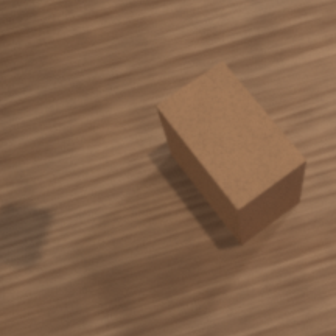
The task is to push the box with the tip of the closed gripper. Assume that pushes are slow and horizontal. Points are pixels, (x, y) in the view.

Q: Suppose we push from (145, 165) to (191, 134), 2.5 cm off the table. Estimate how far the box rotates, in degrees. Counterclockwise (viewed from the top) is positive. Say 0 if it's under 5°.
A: -17
